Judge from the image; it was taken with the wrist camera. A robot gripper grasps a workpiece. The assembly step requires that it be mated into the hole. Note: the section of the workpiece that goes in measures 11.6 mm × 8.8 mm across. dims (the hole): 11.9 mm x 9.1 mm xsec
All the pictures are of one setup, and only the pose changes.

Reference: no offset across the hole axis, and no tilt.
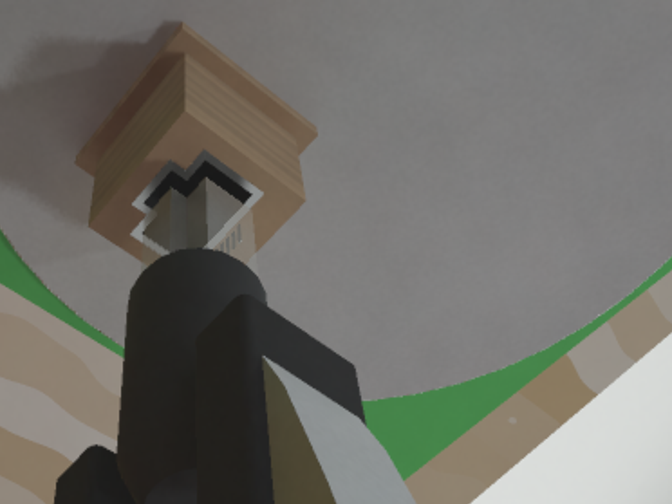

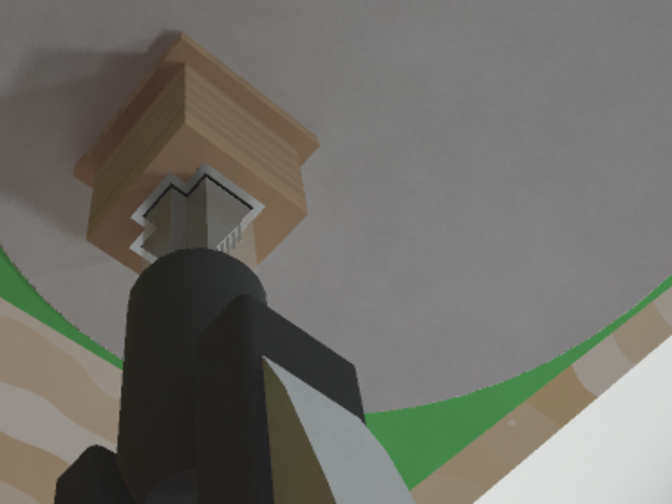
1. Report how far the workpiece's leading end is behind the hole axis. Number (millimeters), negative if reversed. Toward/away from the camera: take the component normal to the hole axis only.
0.0
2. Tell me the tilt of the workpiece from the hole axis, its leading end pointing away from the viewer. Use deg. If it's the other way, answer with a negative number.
0
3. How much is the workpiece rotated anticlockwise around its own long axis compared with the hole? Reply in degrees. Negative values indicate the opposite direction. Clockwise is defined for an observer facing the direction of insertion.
0
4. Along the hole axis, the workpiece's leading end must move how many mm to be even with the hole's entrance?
0.3 mm

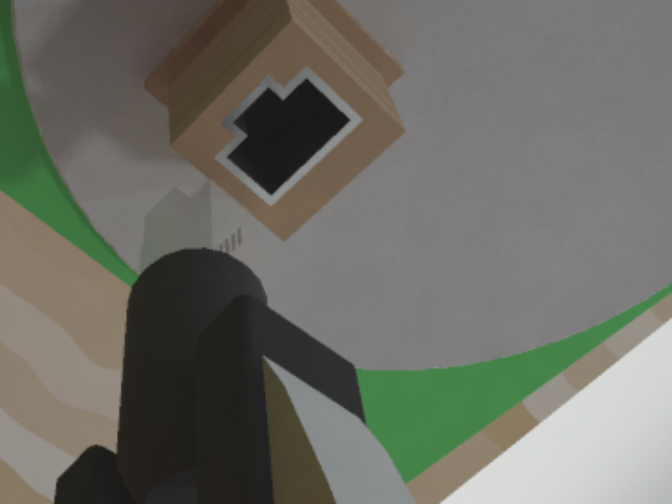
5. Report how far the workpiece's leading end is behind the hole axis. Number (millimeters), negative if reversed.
+8.9
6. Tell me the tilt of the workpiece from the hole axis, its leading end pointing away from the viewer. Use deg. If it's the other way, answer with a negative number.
-1
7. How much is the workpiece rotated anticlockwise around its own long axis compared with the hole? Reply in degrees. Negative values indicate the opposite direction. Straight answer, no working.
+1
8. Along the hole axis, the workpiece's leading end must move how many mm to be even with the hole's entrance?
0.4 mm

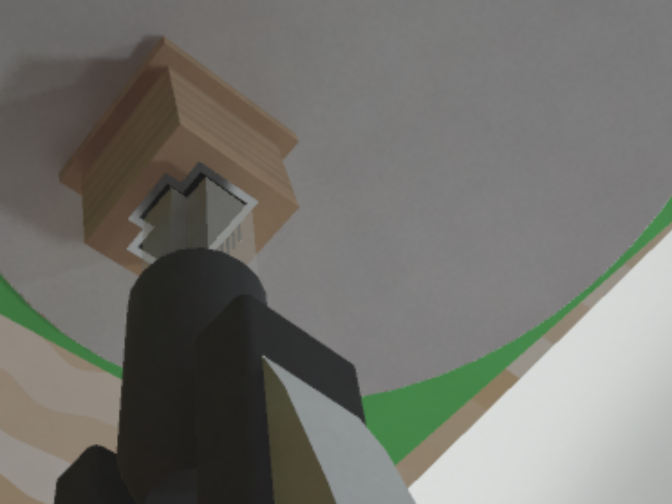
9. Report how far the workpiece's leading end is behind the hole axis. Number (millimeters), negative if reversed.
-1.5
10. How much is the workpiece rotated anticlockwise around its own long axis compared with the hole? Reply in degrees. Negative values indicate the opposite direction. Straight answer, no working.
0
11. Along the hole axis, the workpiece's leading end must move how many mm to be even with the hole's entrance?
3.5 mm
